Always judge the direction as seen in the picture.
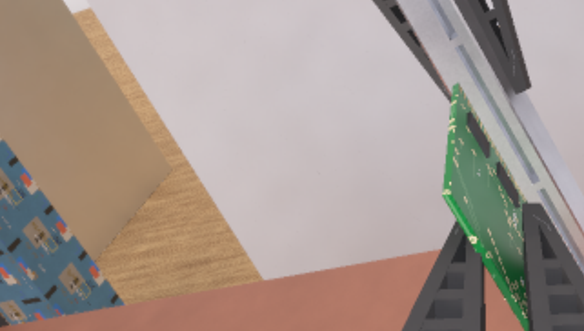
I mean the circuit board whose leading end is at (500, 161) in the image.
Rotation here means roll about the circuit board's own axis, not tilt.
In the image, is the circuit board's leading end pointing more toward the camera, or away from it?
away
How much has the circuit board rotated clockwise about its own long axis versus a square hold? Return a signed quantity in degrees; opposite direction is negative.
-26
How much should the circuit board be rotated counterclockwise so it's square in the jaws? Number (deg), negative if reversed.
-26
